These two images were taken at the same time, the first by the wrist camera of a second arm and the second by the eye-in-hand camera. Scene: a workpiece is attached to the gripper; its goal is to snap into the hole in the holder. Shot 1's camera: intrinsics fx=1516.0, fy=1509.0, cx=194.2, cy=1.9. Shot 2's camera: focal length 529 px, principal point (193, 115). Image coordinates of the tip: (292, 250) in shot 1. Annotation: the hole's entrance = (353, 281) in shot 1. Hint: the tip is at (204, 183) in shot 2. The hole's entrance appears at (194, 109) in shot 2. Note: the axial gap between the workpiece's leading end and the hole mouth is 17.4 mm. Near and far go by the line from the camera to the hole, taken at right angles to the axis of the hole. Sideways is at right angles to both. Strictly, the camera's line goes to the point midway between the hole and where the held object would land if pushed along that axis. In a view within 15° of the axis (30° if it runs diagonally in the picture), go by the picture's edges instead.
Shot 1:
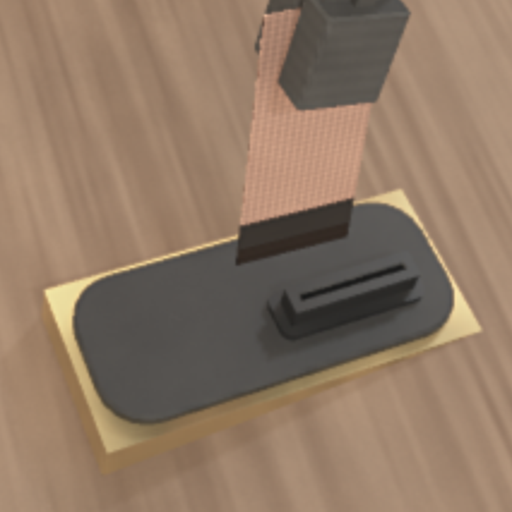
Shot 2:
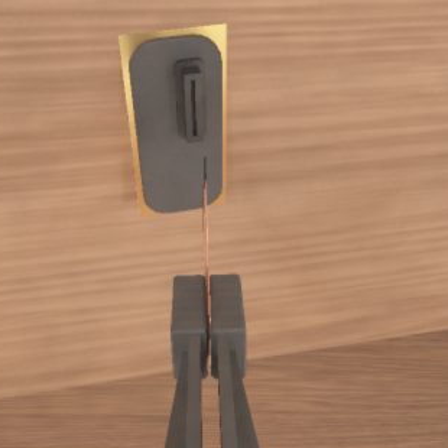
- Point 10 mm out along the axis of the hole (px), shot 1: (365, 252)
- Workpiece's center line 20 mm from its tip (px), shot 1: (304, 168)
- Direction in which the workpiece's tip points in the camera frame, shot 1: [-0.06, 0.77, 0.63]
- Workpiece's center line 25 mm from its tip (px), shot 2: (205, 246)
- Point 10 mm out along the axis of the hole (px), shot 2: (200, 127)
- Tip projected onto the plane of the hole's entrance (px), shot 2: (193, 149)
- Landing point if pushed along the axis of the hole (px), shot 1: (274, 301)

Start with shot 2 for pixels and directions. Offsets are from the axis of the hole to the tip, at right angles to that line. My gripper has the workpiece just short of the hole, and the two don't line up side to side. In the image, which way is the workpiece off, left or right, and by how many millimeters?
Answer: Left, 4 mm

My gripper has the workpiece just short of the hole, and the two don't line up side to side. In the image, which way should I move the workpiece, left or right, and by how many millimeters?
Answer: Right, 4 mm

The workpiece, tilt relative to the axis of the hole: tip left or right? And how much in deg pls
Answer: 10° right

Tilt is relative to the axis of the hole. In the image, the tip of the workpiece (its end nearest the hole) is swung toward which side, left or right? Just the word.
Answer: right

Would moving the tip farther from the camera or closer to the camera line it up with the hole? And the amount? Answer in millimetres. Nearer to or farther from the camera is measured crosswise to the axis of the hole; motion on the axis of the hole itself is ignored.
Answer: 15 mm closer

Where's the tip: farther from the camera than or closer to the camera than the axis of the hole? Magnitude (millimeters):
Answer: 15 mm farther

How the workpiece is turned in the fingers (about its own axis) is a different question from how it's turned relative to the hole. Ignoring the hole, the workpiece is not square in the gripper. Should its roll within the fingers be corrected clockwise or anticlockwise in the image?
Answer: Anticlockwise

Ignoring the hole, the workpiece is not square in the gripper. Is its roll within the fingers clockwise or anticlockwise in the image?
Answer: Clockwise

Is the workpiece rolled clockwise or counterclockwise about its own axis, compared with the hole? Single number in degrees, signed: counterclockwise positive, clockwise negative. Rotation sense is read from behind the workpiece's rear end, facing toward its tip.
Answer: -2

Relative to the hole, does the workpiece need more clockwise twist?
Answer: No.

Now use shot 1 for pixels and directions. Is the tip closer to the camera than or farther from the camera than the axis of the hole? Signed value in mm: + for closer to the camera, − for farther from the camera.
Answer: 10

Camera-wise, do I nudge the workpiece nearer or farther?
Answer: farther
